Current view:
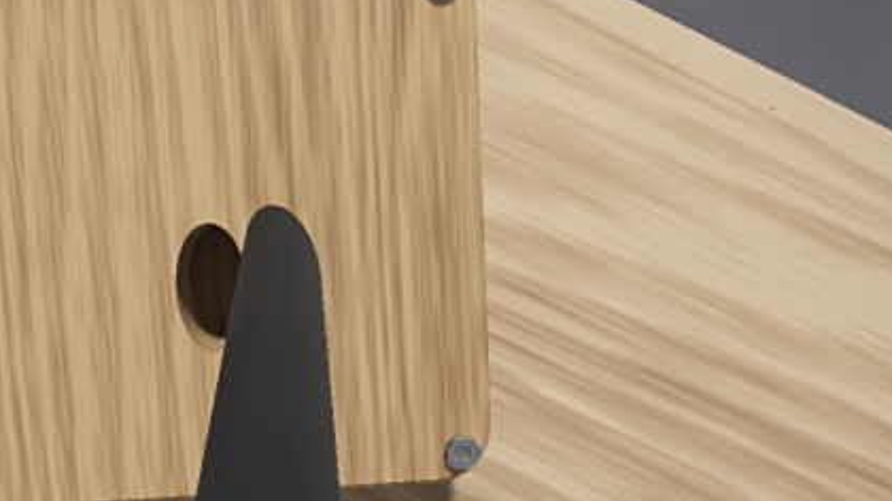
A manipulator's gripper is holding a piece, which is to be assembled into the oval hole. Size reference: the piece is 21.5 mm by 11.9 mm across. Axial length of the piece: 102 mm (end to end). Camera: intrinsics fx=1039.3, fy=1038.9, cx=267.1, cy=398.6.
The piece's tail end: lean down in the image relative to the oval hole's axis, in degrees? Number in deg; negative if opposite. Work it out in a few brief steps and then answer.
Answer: Leading end at (283, 269)
50 mm back along its center line: (278, 380)
If it were straight, that would be at (286, 285)
The difference has a component of 96.2 px down in the image
At about 8.57 px/mm, that's 96.2 / 8.57 = 11.2 mm
Its tail end leans asin(11.2 / 50) = 13° that way, so its leading end points up in the image
Answer: 13
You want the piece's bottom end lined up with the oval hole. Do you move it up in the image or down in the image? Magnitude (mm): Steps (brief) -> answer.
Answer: Leading end at (283, 269), oval hole at (212, 288)
Gap along the axis ≈ 6.3 mm
Pushed straight in, it lands at (282, 268)
Its miss has a component of 20.7 px up in the image
Scale that way ≈ 5.96 px/mm
Offset = 20.7 / 5.96 = 3.5 mm
Answer: 3.5 mm down
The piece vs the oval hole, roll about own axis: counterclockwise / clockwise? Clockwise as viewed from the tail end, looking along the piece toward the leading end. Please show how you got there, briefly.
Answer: Across its leading end, its midline runs from (247, 277) to (318, 261)
Matched to the oval hole, that would run from (246, 271) to (319, 267)
So it's rolled about 10° counterclockwise
Answer: Counterclockwise
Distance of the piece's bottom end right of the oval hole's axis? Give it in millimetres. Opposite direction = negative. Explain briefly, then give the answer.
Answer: Leading end at (283, 269), oval hole at (212, 288)
Gap along the axis ≈ 6.3 mm
Pushed straight in, it lands at (282, 268)
Its miss has a component of 70.5 px right
Scale that way ≈ 5.93 px/mm
Offset = 70.5 / 5.93 = 11.9 mm
Answer: 11.9
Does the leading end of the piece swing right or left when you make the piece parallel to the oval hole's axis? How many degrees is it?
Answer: 1° left
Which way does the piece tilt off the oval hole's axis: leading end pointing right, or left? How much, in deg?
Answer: 1° right
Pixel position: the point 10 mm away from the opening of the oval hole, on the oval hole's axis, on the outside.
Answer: (208, 292)
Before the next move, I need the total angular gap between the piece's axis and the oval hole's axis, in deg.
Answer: 13
